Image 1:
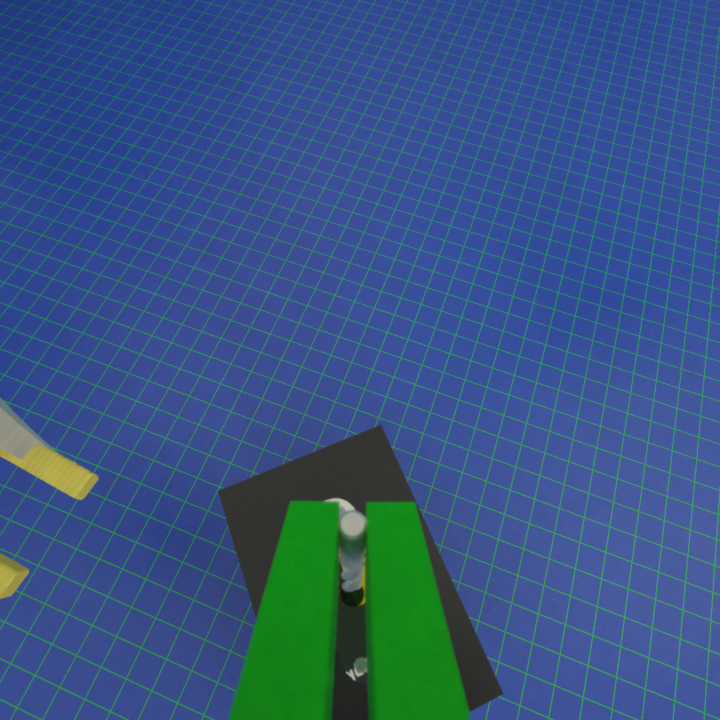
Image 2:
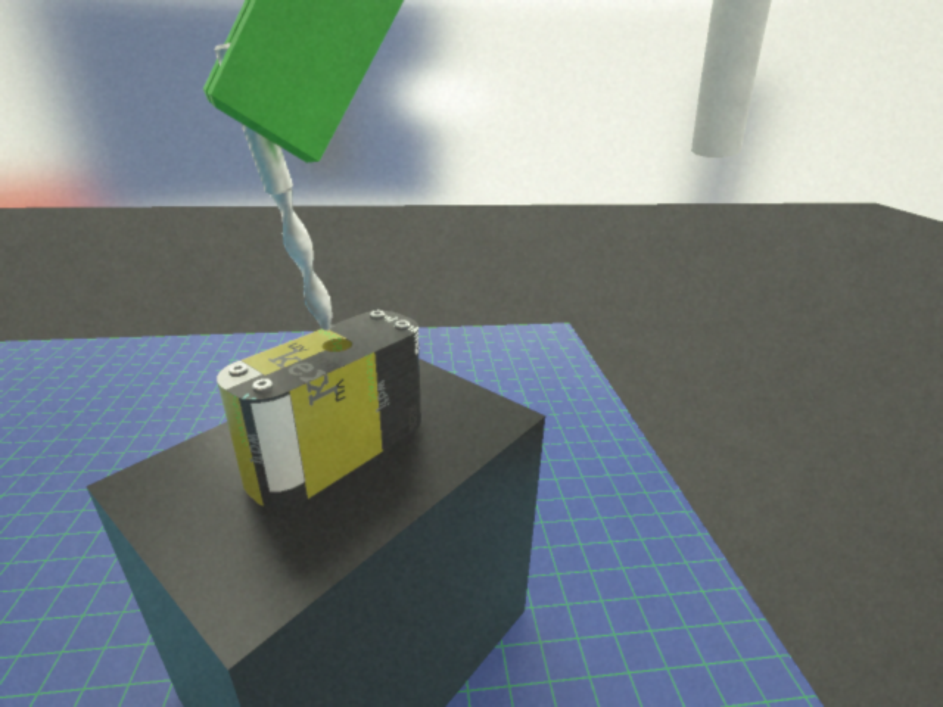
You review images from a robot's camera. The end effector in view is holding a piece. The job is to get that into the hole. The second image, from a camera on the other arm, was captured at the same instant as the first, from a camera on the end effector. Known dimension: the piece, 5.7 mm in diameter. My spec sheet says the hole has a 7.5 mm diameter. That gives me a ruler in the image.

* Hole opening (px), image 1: (351, 594)
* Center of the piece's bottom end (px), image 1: (351, 585)
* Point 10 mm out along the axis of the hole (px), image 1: (351, 594)
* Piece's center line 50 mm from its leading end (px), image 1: (352, 537)
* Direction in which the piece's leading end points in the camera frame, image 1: [-0.02, 0.57, 0.82]
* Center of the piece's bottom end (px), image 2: (325, 325)
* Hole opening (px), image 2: (337, 345)
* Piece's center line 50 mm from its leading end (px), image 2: (249, 100)
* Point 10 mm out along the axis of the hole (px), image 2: (333, 308)
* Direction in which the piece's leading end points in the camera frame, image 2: [0.14, 0.83, 0.54]
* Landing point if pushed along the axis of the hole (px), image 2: (328, 346)
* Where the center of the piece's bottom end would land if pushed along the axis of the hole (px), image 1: (351, 585)
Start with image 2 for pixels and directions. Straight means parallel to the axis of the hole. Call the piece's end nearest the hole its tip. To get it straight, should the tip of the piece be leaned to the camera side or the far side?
Lean it 2° to the camera side.
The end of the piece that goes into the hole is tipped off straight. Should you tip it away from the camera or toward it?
toward
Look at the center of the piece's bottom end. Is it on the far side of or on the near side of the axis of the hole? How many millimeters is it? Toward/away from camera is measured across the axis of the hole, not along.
0 mm
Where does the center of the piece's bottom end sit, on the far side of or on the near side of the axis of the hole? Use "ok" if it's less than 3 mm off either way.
ok
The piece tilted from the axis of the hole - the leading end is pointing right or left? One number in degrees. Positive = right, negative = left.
10
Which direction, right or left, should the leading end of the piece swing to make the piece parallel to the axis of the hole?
Left
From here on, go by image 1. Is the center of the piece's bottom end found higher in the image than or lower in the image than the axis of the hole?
Higher
